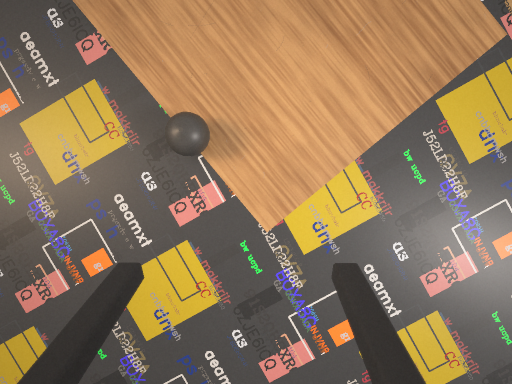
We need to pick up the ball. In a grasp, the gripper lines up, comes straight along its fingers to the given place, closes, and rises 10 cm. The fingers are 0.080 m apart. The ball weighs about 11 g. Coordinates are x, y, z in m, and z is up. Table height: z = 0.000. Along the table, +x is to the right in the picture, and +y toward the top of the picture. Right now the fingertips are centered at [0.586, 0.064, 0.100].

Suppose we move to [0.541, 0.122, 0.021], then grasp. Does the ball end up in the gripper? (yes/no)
no
